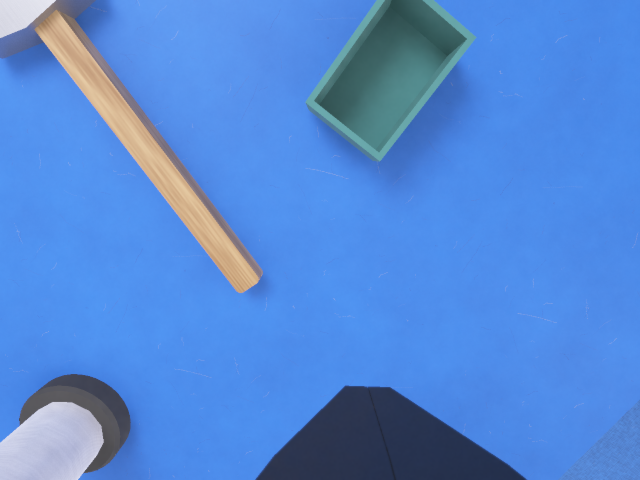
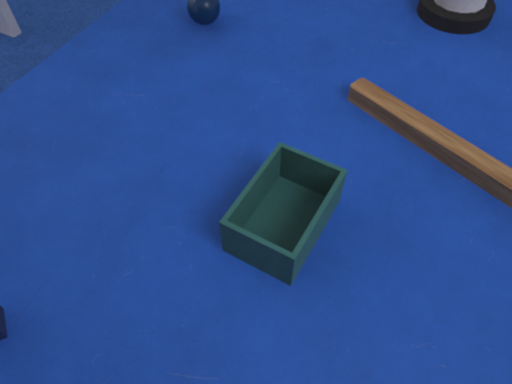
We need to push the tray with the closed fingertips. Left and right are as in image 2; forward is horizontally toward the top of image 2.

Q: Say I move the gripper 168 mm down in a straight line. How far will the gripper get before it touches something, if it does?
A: All the way
